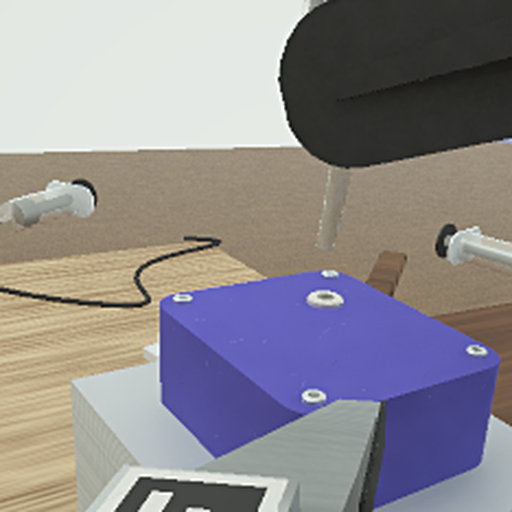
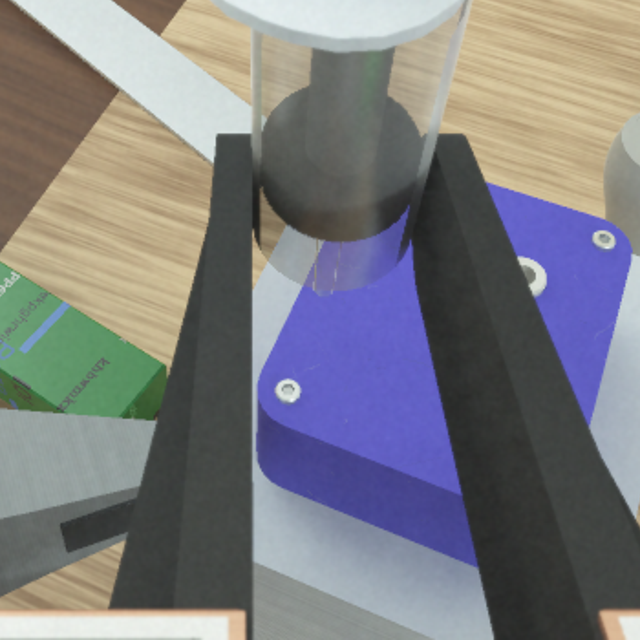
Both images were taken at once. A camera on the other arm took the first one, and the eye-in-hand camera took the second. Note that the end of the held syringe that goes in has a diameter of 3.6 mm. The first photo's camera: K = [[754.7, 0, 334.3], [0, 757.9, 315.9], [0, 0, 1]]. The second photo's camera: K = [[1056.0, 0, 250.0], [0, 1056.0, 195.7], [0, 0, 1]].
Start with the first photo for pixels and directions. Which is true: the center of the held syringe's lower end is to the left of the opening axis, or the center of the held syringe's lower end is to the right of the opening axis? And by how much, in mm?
Left, 0.9 mm

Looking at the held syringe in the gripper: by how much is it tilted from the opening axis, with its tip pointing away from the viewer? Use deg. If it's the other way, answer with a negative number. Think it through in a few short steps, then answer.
If it were straight, the held syringe would be seen about 73° from end-on
It's seen about 69° from end-on
Its back end leans 73 - 69 = 4° toward the viewer, so its tip points away from the viewer
=> 4

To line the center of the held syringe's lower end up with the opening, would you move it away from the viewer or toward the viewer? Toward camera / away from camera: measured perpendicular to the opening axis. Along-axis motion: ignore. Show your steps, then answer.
The first photo: tip at (325, 246), opening at (325, 296)
The second photo: tip at (323, 288), opening at (523, 274)
Let g be the gap along the axis, d the offset away from the first photo's camera, and s the offset to the right in the first photo
s ≈ -0.9 mm
In the first photo it looks 8.2 mm out along the axis: 0.93 g + 0.36 d = 8.2
In the second photo it looks -25.5 mm across the axis (right is positive): 0.6 d + 0.8 s = -25.5
Solving: g = 24.8 mm, d = -41.3 mm
=> Away
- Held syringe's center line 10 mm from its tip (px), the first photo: (337, 188)
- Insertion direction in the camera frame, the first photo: [-0.08, 0.92, 0.38]
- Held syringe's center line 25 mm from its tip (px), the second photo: (334, 197)
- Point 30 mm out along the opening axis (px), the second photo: (563, 160)
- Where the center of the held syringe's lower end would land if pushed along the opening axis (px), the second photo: (315, 374)
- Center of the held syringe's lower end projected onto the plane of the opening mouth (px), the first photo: (314, 379)

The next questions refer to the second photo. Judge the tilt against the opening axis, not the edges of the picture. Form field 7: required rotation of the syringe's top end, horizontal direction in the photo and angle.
Left, 2°

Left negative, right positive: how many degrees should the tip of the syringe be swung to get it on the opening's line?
2°

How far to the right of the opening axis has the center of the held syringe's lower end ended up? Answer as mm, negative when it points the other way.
-29.5

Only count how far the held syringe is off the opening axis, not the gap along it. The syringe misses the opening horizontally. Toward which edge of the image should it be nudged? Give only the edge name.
right
